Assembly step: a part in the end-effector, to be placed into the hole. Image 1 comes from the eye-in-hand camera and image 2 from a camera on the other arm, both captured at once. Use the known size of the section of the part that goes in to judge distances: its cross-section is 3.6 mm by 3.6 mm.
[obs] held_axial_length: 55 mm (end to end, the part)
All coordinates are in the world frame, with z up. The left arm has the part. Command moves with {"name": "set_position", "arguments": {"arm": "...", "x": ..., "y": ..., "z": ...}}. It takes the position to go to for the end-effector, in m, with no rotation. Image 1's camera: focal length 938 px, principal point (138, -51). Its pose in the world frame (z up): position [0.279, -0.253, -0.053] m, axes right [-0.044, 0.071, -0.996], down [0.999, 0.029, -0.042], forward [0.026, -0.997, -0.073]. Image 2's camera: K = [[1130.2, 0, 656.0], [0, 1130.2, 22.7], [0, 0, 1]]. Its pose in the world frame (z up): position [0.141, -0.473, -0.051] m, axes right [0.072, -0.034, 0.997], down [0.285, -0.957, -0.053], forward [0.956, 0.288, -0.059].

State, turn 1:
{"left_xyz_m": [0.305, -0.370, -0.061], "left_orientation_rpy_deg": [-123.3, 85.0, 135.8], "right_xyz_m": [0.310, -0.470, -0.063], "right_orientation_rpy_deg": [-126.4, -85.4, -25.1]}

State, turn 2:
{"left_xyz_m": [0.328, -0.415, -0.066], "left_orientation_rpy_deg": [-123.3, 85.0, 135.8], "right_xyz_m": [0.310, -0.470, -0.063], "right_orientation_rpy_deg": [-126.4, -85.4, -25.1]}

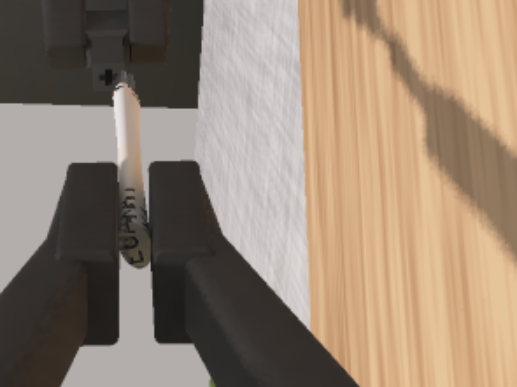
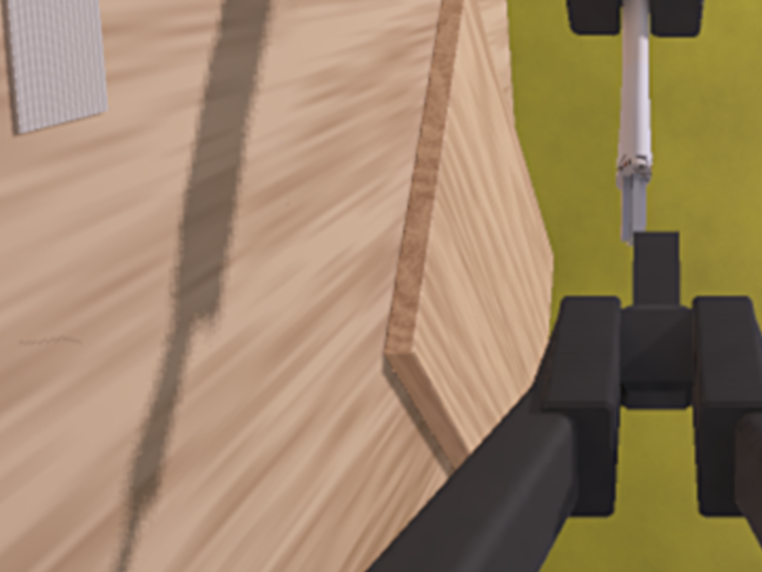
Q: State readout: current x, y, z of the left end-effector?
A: [0.328, -0.415, -0.066]

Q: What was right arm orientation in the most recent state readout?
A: [-126.4, -85.4, -25.1]

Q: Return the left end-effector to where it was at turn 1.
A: {"name": "set_position", "arguments": {"arm": "left", "x": 0.305, "y": -0.370, "z": -0.061}}
